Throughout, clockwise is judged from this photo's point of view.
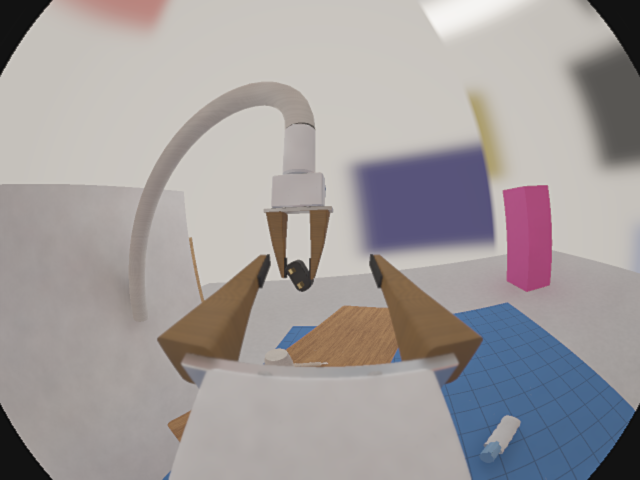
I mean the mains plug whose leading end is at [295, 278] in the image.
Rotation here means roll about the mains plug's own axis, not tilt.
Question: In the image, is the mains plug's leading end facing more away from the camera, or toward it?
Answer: Toward

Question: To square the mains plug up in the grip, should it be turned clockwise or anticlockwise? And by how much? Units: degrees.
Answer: Clockwise, 31 deg
